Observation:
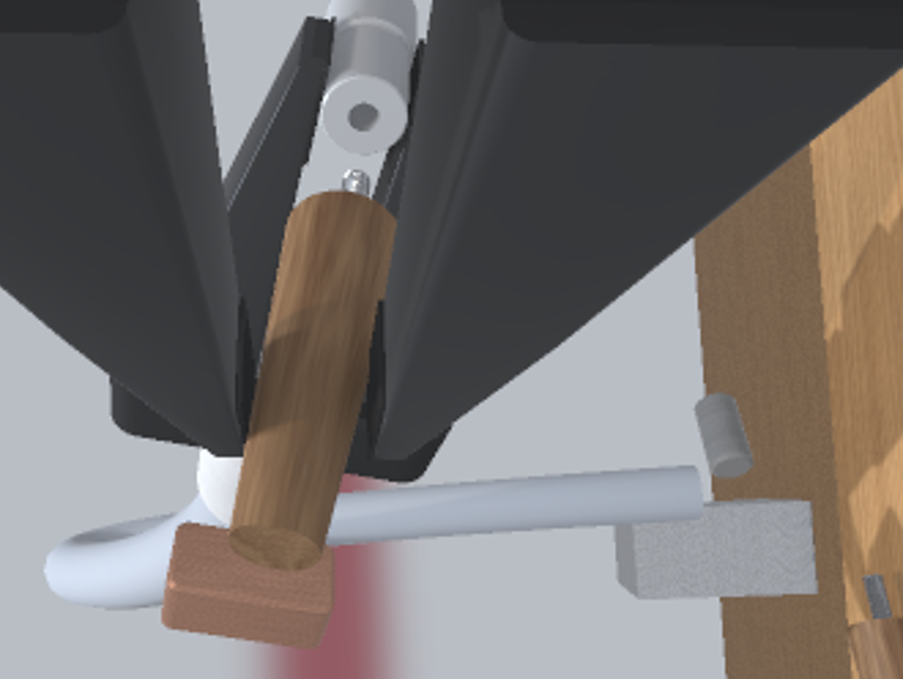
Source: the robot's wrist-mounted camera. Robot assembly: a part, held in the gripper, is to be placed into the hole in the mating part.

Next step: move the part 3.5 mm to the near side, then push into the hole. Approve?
Not yet. Swing the part's back end 5.2° right, pivoting on its tip. Then make that move, and guide it straight in.
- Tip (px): (357, 181)
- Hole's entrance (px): (363, 117)
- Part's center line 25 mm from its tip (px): (337, 266)
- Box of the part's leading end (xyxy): [343, 169, 371, 192]
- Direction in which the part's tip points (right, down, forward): [0.17, -0.84, 0.52]
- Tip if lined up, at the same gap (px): (359, 167)
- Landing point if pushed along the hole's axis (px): (361, 131)
